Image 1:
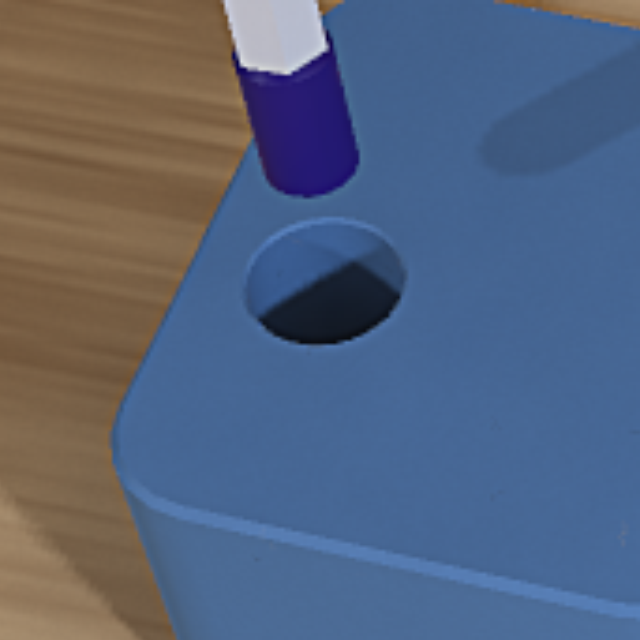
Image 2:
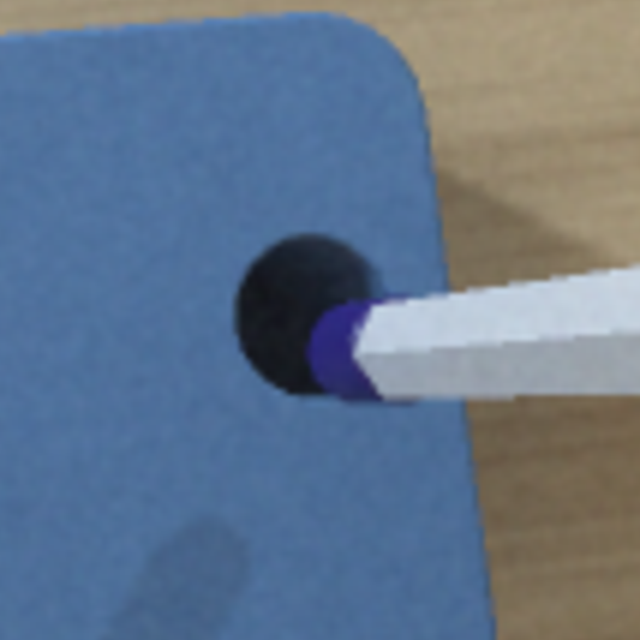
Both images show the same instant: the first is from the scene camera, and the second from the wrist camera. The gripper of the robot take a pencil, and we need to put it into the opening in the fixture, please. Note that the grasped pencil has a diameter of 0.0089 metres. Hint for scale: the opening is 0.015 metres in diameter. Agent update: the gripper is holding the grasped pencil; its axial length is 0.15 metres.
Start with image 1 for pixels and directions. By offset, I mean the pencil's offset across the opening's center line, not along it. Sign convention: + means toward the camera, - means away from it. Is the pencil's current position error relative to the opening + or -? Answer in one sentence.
The error is -.

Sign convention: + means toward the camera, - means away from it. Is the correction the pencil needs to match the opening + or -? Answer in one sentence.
The correction is +.

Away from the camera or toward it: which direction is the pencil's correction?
Toward the camera.

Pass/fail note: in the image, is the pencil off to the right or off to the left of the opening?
Off to the right

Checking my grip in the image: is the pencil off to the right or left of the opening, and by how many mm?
Right, 1.4 mm

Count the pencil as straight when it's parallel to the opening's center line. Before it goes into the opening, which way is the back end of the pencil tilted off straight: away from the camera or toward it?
The back end is tilted 4° away from the camera.

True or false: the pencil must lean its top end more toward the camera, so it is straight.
True

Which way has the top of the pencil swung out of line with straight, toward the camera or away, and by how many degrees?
Away from the camera, 4°
